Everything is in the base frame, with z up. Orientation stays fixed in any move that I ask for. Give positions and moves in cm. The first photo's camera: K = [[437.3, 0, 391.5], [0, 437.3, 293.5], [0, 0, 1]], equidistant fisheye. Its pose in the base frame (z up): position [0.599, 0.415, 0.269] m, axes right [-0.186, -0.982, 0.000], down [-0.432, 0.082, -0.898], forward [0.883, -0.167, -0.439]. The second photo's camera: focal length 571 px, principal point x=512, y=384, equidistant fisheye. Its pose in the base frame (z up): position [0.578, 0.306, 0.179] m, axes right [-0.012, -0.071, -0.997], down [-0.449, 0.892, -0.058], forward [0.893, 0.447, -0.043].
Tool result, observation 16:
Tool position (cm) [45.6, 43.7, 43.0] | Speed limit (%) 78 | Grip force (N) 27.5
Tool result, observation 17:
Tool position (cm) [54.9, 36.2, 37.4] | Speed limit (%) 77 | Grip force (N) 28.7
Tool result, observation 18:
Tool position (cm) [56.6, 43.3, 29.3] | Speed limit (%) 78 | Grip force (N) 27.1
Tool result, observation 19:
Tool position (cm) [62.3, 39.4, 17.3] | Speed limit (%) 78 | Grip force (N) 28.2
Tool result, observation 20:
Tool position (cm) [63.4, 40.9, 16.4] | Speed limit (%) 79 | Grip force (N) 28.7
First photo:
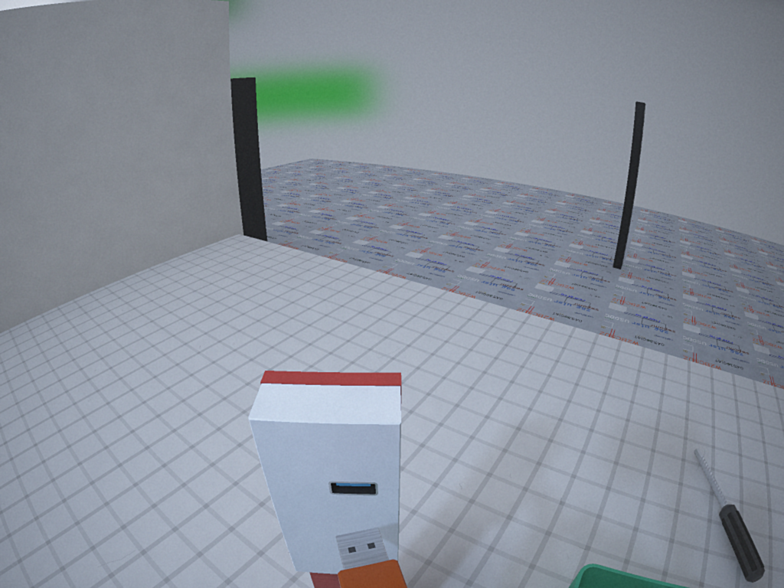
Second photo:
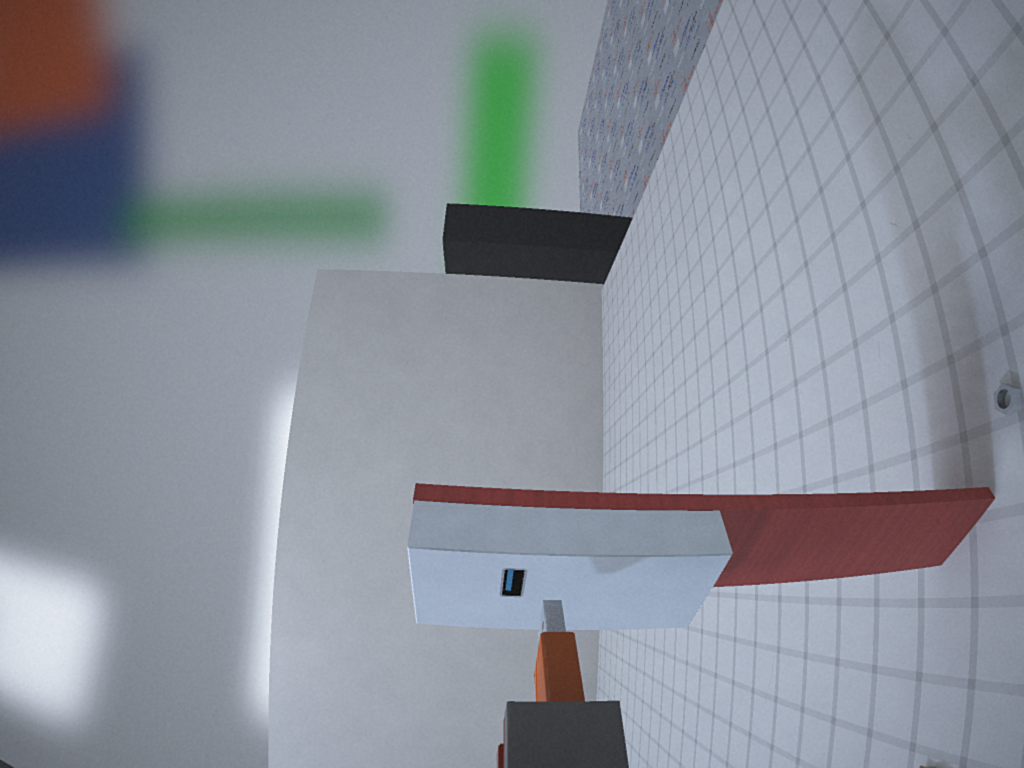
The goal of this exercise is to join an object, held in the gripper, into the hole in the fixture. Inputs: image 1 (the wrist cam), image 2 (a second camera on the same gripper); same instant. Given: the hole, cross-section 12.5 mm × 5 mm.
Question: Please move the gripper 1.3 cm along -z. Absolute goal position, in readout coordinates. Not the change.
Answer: [63.4, 40.9, 15.1]
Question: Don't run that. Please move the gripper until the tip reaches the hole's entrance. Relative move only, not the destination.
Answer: [1.0, -0.1, 0.9]
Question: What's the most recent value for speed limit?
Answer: 79%
